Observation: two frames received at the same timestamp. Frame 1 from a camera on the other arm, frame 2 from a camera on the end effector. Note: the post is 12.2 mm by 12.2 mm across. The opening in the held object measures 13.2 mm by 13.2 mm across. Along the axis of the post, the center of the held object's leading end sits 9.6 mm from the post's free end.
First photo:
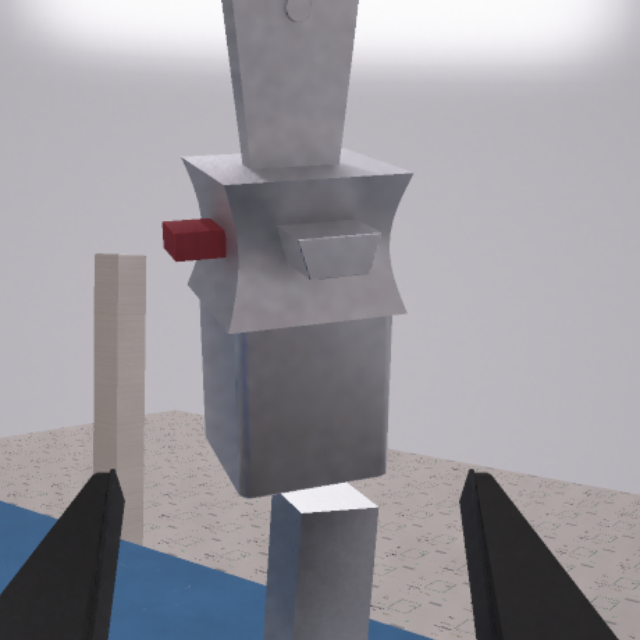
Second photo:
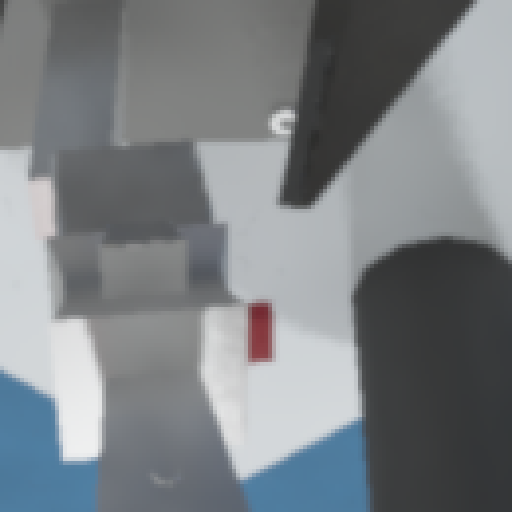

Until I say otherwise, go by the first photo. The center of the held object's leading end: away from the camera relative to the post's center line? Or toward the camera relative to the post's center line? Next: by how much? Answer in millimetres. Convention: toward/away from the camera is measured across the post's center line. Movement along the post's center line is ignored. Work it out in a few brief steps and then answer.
The first photo: leading end at (292, 454), post at (324, 496)
The second photo: leading end at (126, 205), post at (72, 209)
Let g be the gap along the axis, d the offset away from the first photo's camera, and s the offset to the right in the first photo
s ≈ -5.0 mm
In the first photo it looks 5.2 mm out along the axis: 0.95 g + 0.33 d + 0.01 s = 5.2
In the second photo it looks -1.3 mm out along the axis: 0.67 g + 0.73 d - 0.17 s = -1.3
Solving: g = 9.6 mm, d = -11.8 mm
Answer: Toward, 11.8 mm

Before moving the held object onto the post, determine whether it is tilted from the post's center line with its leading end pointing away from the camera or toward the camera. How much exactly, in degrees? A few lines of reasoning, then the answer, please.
If it were straight, the held object would be seen about 73° from end-on
It's seen about 63° from end-on
Its rear end leans 73 - 63 = 10° toward the camera, so its leading end points away from the camera
Answer: Away, 10 deg

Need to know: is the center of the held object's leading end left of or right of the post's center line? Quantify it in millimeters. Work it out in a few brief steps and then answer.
Leading end at (292, 454), post at (324, 496)
Gap along the axis ≈ 9.6 mm
Pushed straight on, it lands at (288, 521)
Its miss has a component of 34.4 px left
Scale that way ≈ 6.96 px/mm
Offset = 34.4 / 6.96 = 4.9 mm
Answer: Left, 4.9 mm

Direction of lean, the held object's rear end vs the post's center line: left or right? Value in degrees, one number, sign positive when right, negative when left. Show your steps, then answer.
Leading end at (292, 454)
50 mm back along its center line: (290, 64)
If it were straight, that would be at (316, 67)
The difference has a component of 23.8 px left
At about 8.37 px/mm, that's 23.8 / 8.37 = 2.8 mm
Its rear end leans asin(2.8 / 50) = 3° that way, so its leading end points right
Answer: -3
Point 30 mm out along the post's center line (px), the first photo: (338, 297)
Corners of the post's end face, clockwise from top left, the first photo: (272, 485), (344, 480), (378, 507), (301, 513)
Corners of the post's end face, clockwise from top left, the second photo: (26, 180), (109, 177), (116, 238), (36, 241)
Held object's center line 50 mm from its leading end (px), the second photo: (161, 452)
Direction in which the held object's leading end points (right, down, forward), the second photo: [-0.12, -0.70, 0.70]
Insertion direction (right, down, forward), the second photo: [0.00, -0.81, 0.59]
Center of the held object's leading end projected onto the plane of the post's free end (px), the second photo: (129, 161)

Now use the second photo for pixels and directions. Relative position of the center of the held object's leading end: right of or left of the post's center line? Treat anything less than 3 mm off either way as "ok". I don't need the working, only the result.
Right

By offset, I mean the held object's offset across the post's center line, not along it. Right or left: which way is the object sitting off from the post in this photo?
right

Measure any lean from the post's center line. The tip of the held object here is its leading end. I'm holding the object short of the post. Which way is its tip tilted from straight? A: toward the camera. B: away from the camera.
B

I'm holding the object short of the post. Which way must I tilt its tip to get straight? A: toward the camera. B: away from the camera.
A
